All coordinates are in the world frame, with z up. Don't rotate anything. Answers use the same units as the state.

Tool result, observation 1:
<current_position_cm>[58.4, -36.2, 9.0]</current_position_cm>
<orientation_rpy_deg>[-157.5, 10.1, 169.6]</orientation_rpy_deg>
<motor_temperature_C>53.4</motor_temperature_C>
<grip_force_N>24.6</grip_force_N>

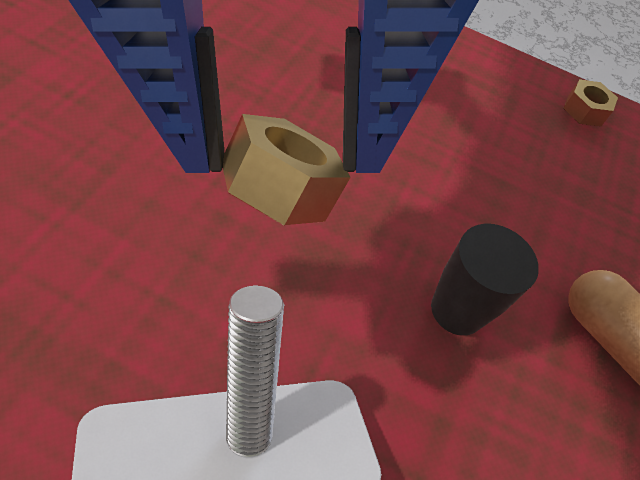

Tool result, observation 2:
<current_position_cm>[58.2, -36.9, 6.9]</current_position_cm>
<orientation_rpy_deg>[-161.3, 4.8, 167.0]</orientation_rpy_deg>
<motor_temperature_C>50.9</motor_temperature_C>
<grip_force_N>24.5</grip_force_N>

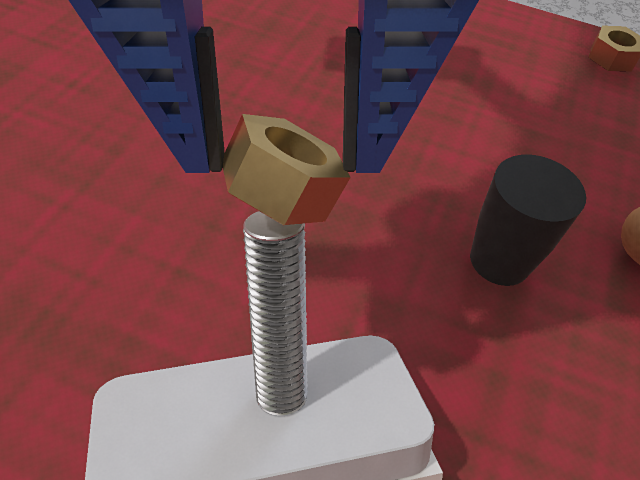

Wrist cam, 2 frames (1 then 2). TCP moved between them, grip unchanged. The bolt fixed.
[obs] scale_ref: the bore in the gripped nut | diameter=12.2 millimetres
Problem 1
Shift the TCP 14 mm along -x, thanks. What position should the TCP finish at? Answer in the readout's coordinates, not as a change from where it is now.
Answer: [56.8, -36.9, 6.9]

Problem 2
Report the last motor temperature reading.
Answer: 50.9 C
